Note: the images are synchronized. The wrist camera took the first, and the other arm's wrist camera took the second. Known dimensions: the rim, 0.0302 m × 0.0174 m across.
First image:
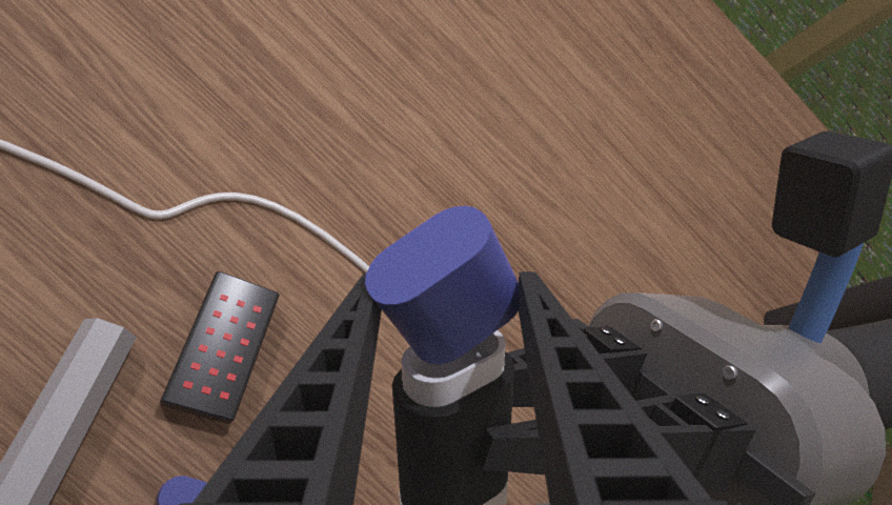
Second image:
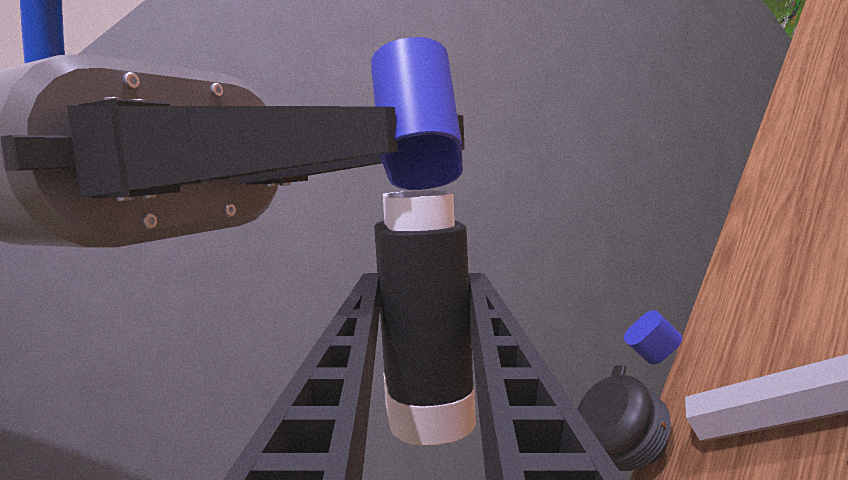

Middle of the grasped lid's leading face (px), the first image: (466, 316)
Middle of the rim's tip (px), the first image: (454, 349)
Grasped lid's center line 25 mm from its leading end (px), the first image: (429, 257)
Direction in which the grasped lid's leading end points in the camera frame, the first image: [0.37, 0.65, 0.67]
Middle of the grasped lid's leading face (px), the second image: (423, 164)
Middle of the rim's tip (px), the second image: (416, 193)
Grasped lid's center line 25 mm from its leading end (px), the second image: (413, 83)
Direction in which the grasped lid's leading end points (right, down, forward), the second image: [0.11, 0.94, -0.31]
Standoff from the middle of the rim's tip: 7.9 mm
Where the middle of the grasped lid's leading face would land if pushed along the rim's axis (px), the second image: (425, 194)
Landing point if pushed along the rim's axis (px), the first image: (465, 339)

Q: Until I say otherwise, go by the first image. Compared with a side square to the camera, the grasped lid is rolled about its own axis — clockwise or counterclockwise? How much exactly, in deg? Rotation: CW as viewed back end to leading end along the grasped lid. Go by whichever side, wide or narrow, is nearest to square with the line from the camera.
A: Counterclockwise, 5°

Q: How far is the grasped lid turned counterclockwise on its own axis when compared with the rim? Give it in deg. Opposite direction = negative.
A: -12

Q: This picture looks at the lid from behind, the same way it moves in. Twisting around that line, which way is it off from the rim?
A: Clockwise.

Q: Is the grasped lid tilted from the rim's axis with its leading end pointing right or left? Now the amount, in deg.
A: Right, 21°

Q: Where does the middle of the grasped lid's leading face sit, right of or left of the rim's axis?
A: Right

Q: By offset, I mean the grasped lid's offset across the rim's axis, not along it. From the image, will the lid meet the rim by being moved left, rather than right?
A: Yes

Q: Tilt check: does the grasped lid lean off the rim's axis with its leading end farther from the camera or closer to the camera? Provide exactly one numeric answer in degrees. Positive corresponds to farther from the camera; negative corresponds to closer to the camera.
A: 17

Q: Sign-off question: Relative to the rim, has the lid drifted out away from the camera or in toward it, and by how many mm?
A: Out away from the camera, 4.5 mm

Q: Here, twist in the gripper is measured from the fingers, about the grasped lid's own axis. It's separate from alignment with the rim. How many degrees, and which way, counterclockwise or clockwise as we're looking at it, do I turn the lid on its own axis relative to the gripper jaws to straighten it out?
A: 28 degrees clockwise
